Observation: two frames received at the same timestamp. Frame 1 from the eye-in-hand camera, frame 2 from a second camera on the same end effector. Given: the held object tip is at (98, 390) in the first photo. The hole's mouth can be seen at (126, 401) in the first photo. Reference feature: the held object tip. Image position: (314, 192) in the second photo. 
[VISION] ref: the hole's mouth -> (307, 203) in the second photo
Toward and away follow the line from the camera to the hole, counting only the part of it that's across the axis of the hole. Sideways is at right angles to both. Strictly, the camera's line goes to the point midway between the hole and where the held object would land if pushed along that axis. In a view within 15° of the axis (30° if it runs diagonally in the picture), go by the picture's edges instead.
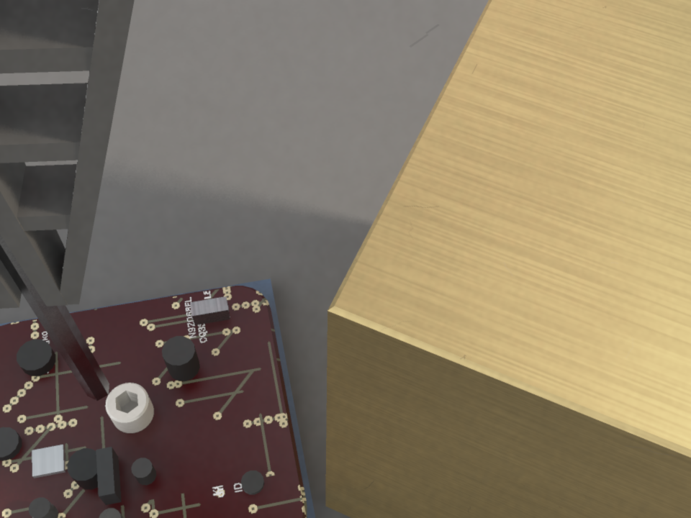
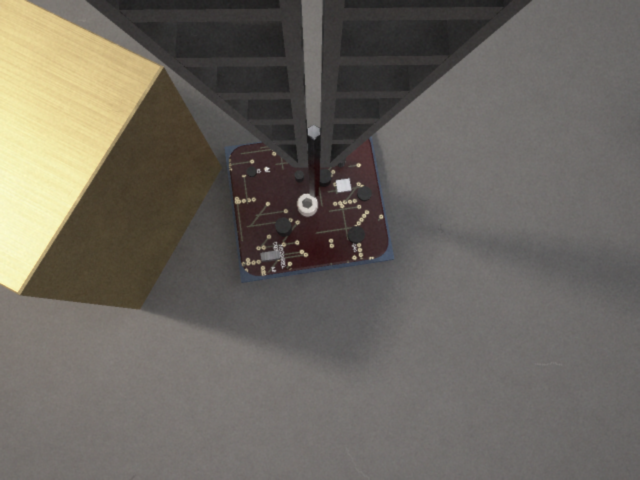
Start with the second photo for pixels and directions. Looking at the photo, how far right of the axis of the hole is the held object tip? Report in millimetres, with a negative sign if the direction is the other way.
3.2

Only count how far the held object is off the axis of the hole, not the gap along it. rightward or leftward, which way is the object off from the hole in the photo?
rightward

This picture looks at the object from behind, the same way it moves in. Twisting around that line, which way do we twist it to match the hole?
Counterclockwise.

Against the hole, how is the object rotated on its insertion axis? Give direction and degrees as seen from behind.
Clockwise 8°

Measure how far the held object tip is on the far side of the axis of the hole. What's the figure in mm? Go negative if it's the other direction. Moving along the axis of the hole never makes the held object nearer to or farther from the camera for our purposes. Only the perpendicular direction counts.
1.5

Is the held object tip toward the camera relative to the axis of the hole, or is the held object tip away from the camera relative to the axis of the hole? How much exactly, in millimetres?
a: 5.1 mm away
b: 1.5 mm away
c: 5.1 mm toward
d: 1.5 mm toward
b
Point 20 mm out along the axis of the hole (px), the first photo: (104, 360)
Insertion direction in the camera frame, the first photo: [-0.03, 0.52, 0.85]
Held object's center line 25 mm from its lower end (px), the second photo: (314, 172)
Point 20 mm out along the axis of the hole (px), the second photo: (306, 189)
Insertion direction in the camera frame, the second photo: [-0.01, 0.19, 0.98]
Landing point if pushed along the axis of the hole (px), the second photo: (314, 199)
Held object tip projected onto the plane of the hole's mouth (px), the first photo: (110, 410)
